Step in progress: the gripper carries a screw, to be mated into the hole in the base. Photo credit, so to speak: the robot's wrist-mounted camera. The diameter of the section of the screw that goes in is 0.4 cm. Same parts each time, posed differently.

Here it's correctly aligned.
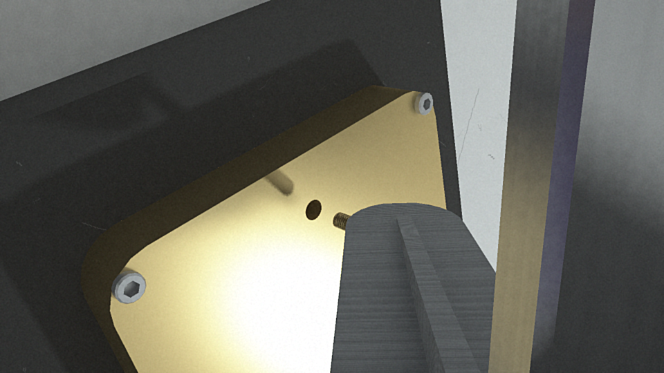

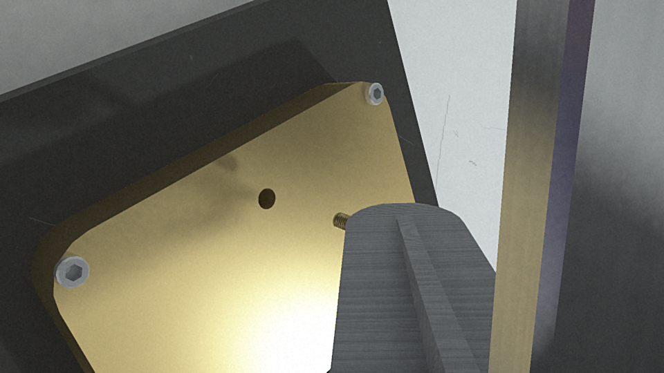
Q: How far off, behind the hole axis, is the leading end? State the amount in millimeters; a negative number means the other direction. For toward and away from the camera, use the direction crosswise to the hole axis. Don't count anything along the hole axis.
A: 8.6

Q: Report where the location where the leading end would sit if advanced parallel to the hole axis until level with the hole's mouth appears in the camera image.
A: [291, 210]

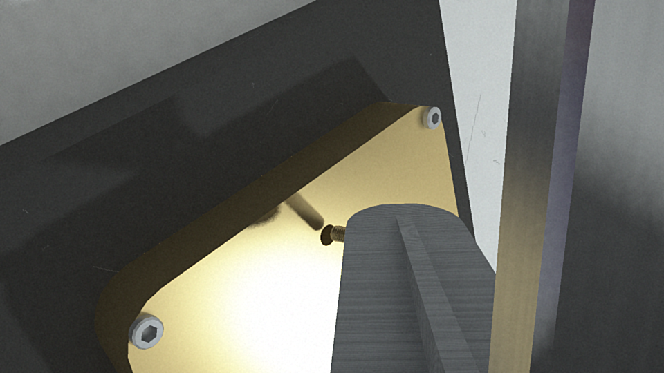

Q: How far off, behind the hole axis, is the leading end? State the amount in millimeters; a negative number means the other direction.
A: -0.9

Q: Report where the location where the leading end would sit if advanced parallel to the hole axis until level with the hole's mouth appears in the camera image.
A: [327, 230]
